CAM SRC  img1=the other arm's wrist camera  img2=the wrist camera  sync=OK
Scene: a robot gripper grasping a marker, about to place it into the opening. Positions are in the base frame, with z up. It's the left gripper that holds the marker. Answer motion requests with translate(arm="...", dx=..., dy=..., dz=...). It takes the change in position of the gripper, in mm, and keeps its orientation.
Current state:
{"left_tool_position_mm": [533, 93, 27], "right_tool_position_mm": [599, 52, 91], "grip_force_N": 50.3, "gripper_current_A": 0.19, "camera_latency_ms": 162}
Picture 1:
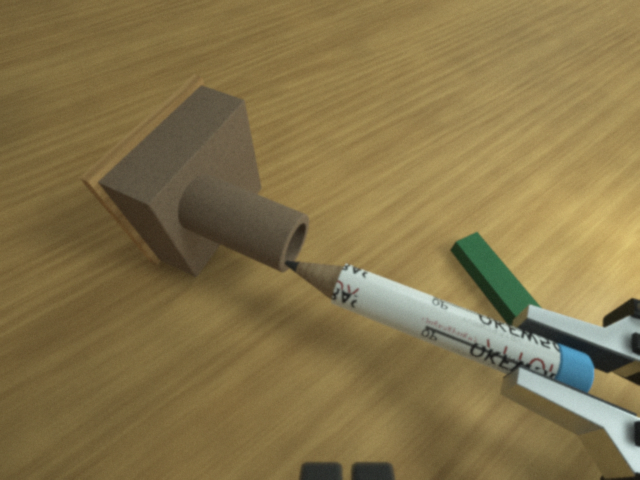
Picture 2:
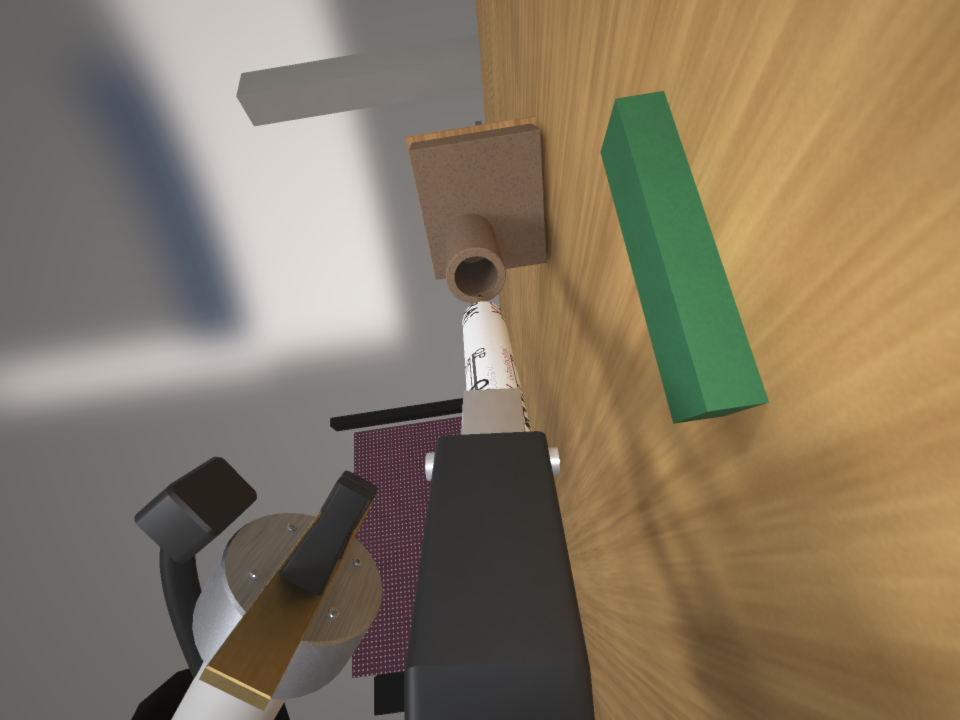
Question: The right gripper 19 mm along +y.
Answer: translate(arm="right", dx=0, dy=19, dz=0)
